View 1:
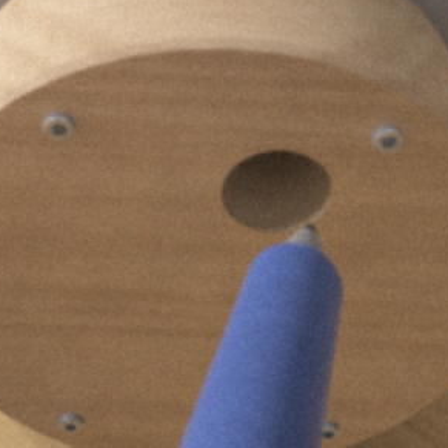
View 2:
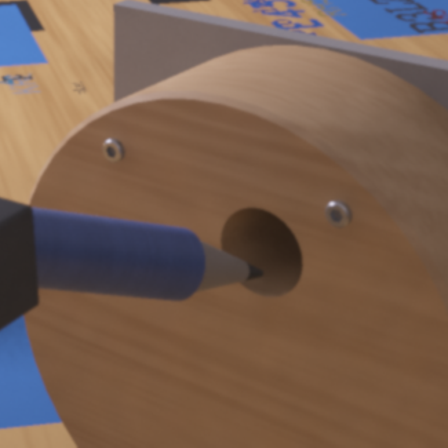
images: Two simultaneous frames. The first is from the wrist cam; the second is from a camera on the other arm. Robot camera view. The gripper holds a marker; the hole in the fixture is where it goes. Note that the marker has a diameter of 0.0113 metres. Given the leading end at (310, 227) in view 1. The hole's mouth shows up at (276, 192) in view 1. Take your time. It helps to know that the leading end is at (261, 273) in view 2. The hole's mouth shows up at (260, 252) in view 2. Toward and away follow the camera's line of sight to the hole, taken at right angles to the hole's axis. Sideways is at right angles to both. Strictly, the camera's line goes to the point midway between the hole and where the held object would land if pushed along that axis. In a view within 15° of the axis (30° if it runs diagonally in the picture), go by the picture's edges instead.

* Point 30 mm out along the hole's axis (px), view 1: (296, 378)
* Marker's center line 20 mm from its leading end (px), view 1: (292, 295)
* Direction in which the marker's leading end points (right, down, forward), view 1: [0.22, -0.15, 0.96]
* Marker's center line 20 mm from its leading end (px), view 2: (171, 263)
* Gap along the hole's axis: 6.5 mm
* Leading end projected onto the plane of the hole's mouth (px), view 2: (282, 259)
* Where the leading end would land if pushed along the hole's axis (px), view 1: (305, 194)
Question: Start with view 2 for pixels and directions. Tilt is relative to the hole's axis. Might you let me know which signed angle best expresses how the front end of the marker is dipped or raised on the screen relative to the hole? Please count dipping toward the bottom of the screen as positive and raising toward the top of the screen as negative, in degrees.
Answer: +26°
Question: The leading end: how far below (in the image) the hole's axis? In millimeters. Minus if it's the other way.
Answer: 2.8
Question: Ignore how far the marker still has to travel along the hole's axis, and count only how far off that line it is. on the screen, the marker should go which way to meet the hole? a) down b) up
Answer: b
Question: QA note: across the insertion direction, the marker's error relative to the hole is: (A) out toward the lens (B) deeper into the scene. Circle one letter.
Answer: A
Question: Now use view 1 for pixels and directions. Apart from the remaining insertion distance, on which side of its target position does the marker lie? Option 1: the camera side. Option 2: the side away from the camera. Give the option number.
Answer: 2
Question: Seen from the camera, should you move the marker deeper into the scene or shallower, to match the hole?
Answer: Shallower
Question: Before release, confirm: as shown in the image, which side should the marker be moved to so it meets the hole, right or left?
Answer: Left
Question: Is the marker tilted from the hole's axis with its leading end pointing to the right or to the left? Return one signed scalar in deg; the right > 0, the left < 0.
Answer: 10
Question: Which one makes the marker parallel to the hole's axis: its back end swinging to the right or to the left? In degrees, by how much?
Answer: 10° right
